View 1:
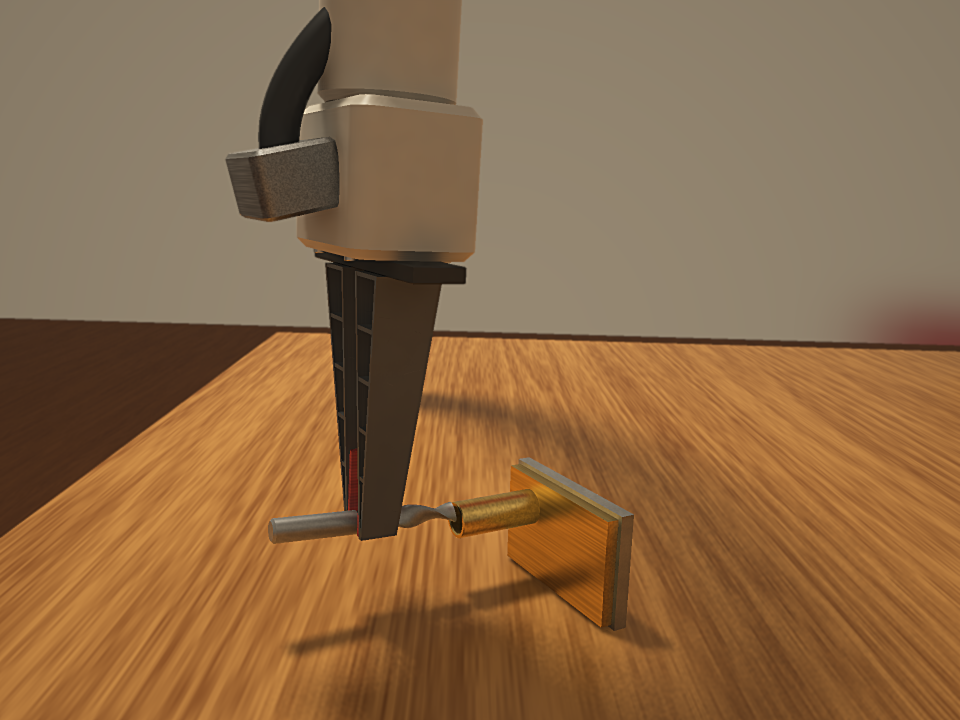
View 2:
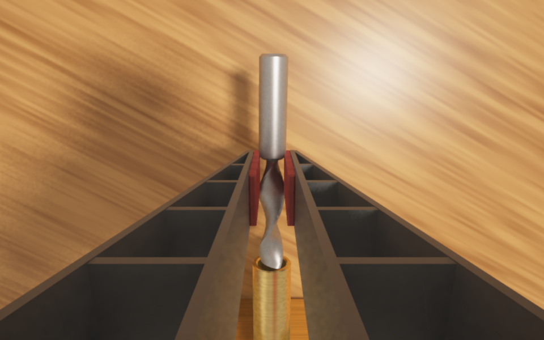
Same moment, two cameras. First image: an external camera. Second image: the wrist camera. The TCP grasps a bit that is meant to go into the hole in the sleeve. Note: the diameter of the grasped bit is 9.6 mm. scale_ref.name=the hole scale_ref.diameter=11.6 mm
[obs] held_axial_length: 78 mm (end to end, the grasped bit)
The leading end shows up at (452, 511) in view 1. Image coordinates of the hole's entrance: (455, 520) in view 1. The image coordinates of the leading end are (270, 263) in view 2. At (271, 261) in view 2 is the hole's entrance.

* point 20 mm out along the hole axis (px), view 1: (412, 528)
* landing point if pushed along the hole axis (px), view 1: (456, 510)
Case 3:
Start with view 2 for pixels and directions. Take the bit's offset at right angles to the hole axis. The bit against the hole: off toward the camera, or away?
toward the camera
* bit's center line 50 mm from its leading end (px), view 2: (272, 137)
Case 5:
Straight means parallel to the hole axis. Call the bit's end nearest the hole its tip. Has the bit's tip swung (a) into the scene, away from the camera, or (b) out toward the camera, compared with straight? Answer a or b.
a
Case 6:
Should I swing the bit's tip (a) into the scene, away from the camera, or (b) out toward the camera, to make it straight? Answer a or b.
b
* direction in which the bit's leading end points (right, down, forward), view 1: [0.88, -0.01, 0.48]
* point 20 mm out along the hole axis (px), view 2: (271, 215)
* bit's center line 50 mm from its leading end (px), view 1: (340, 523)
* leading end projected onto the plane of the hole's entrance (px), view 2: (270, 267)
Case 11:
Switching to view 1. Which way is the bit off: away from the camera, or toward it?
toward
